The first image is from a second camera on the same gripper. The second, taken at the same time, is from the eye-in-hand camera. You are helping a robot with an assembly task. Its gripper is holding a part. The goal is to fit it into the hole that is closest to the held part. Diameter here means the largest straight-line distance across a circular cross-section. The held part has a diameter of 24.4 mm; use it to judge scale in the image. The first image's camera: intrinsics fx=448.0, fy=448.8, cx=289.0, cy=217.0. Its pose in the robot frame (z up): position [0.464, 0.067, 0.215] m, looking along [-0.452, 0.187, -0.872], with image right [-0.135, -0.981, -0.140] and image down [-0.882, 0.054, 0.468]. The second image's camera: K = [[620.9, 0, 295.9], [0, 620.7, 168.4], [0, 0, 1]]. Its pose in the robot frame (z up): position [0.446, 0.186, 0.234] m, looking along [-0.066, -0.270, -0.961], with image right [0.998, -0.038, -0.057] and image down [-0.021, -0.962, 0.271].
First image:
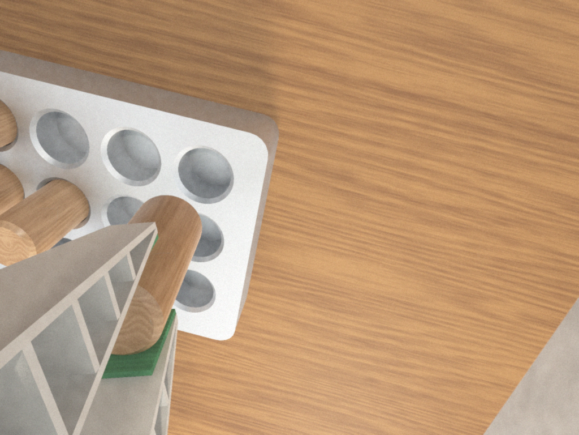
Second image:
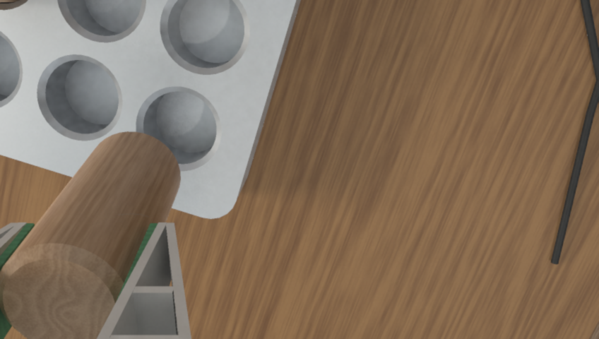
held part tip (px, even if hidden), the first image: (170, 223)
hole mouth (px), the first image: (203, 175)
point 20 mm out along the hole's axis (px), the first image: (188, 193)
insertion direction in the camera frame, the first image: [0.14, -0.47, 0.87]
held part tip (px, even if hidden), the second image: (136, 171)
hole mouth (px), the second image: (178, 129)
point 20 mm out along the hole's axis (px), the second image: (162, 143)
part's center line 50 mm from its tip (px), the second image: (76, 276)
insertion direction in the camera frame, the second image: [0.06, -0.27, 0.96]
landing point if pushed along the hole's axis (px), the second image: (177, 134)
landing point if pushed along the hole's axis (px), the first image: (206, 176)
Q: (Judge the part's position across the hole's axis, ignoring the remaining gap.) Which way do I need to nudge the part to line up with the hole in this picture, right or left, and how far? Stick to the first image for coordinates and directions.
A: Left, 1.8 mm
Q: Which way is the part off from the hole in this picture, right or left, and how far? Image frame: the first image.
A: Right, 1.8 mm
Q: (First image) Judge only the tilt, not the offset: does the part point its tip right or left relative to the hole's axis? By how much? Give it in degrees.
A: left, 8 deg
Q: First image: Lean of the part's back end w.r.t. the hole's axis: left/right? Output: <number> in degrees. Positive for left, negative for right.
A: -8
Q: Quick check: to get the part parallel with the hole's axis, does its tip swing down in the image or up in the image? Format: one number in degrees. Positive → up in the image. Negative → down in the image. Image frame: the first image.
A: +4
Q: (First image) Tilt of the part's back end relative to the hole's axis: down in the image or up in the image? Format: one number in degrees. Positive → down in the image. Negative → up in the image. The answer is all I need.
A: -4
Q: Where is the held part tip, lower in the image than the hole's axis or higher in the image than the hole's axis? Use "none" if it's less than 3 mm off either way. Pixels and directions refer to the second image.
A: none
